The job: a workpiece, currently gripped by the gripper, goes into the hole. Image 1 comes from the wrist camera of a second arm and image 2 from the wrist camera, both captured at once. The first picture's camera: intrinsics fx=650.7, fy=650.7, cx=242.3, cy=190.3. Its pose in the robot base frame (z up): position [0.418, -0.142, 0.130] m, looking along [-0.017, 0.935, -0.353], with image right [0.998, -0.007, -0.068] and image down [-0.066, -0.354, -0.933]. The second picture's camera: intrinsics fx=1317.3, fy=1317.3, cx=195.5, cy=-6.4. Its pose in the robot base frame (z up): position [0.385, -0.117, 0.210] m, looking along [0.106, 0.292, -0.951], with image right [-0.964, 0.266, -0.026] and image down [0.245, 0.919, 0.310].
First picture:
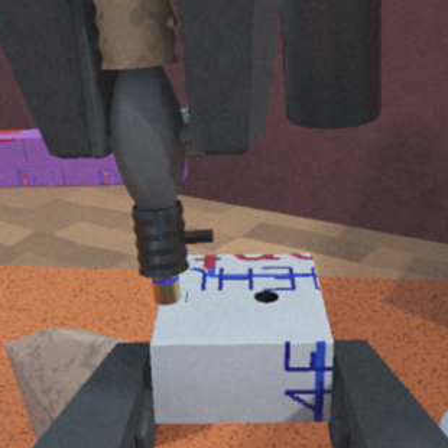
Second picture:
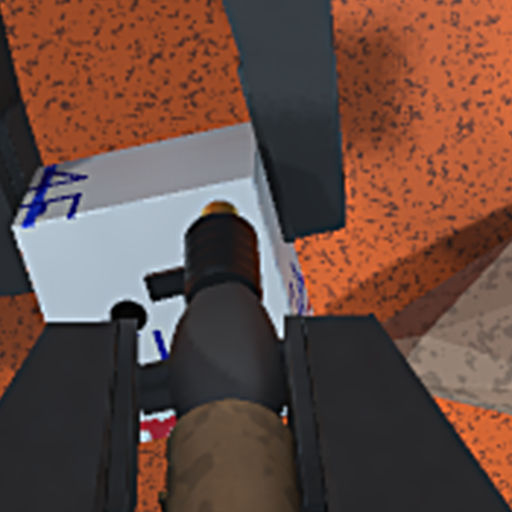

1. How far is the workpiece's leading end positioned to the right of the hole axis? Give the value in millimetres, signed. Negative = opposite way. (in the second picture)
8.2
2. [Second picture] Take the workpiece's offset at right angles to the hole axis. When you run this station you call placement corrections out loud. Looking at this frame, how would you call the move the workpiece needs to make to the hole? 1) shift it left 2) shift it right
1
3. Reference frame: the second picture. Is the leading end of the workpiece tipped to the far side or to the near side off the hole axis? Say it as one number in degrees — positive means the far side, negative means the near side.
-3
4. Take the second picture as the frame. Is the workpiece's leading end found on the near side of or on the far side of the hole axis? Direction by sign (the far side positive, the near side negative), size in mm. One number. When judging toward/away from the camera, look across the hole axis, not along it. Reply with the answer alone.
-20.5
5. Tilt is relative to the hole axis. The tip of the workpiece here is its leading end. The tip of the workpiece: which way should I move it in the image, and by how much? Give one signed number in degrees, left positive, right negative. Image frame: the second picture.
-6°
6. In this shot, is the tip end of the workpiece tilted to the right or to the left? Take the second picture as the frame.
It's tilted to the left.
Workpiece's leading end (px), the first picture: (167, 299)
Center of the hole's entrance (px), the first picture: (266, 296)
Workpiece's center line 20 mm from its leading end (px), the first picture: (153, 177)
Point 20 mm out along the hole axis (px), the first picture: (266, 195)
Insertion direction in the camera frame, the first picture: [0.01, 0.94, 0.35]
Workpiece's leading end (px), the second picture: (219, 216)
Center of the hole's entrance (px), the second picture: (128, 316)
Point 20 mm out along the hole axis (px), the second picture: (104, 421)
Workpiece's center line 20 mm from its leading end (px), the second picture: (224, 329)
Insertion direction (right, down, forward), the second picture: [0.08, -0.33, 0.94]
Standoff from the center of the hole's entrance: 8.2 mm
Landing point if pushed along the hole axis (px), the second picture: (224, 181)
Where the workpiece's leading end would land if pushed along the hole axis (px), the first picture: (170, 344)
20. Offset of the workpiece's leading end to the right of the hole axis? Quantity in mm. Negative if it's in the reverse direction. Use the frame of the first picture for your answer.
-16.7
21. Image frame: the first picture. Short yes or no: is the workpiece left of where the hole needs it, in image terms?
Yes
